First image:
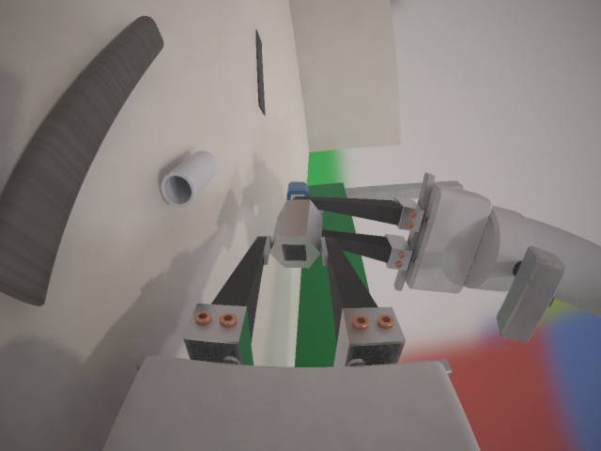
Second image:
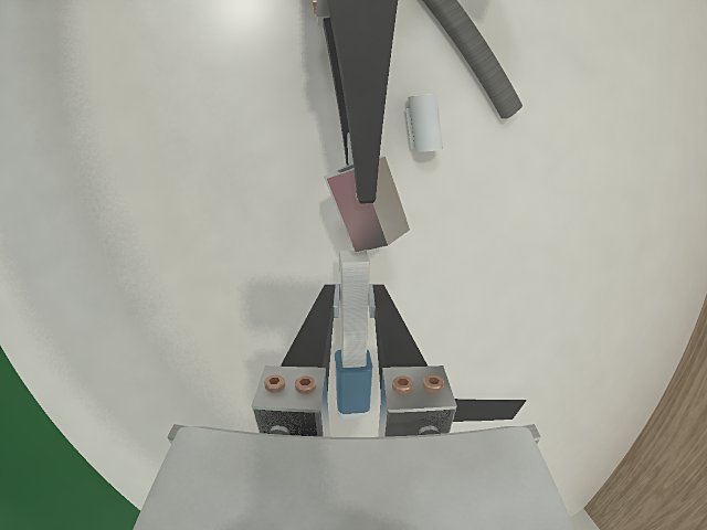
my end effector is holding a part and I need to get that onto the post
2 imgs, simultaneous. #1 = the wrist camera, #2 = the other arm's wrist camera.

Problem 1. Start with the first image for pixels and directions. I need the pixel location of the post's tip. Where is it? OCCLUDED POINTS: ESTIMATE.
(297, 226)
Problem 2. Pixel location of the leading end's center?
(300, 215)
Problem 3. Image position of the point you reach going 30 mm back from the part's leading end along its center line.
(295, 248)
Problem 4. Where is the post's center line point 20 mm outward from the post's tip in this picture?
(297, 237)
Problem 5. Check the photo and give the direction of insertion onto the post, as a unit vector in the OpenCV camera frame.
[-0.01, -0.37, 0.93]
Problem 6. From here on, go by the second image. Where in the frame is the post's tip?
(354, 256)
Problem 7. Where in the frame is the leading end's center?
(379, 237)
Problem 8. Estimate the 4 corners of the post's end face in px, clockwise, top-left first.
(339, 250), (366, 249), (370, 261), (341, 262)
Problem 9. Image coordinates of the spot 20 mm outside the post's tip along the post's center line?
(354, 214)
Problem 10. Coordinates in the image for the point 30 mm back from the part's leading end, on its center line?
(355, 174)
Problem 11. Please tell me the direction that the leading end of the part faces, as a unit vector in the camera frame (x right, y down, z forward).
[0.35, 0.85, 0.39]
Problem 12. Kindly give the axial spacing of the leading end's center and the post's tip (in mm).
9 mm
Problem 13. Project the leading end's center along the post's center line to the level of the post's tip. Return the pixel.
(378, 256)
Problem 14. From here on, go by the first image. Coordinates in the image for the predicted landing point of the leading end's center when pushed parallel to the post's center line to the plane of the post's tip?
(300, 211)
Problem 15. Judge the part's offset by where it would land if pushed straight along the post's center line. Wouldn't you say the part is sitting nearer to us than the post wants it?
Yes
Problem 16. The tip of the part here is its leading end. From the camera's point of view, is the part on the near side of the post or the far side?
The near side.
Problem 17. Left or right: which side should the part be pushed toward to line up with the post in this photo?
left
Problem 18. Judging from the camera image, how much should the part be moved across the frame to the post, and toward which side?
2 mm toward the left
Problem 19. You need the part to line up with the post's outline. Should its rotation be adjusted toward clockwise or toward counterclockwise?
It should be adjusted toward clockwise.
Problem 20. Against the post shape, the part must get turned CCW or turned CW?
CW
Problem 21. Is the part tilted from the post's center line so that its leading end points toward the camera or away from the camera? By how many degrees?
Toward, 20 degrees
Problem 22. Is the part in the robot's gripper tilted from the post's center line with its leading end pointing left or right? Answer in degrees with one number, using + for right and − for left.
6
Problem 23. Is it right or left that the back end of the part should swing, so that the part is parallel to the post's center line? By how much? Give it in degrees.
Right, 6 degrees
